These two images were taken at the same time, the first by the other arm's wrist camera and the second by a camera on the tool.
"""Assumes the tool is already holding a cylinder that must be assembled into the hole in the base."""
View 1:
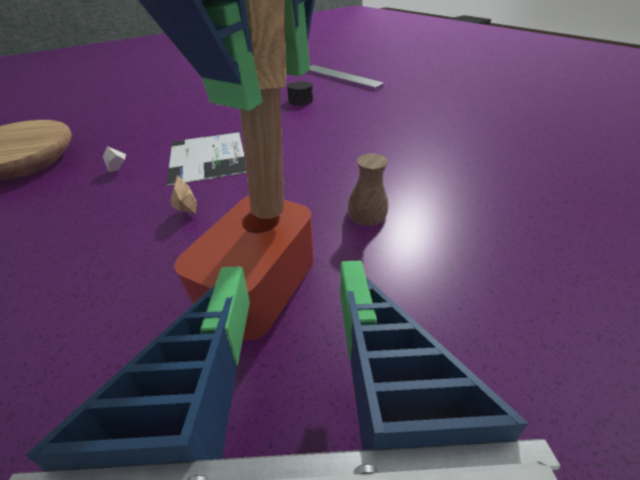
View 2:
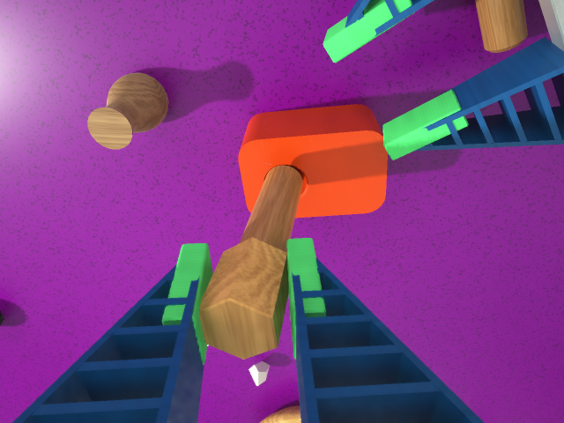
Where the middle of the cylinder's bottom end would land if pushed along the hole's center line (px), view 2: (285, 172)
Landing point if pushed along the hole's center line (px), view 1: (269, 223)
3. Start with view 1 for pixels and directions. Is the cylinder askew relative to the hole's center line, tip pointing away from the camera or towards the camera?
Towards
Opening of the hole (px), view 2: (285, 184)
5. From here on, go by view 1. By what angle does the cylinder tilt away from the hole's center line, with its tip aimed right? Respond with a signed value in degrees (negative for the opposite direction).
-5
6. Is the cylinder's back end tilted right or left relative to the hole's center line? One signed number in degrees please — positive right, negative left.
5
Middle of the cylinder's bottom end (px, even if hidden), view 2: (284, 180)
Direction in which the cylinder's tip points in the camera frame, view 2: [0.15, -0.54, 0.83]
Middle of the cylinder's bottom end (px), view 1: (267, 212)
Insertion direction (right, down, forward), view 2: [0.04, -0.55, 0.83]
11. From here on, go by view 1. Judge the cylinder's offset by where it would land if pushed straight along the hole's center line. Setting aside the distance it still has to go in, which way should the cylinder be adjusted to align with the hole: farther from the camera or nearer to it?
Farther
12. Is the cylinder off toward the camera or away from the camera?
toward the camera
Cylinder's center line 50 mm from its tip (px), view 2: (263, 248)
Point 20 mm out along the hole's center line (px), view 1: (253, 187)
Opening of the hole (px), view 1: (260, 219)
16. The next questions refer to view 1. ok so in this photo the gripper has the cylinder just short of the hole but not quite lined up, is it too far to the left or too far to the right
too far to the right
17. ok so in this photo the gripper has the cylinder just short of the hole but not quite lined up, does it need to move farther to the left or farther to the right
farther to the left
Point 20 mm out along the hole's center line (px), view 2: (284, 206)
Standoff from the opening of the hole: 7.4 mm
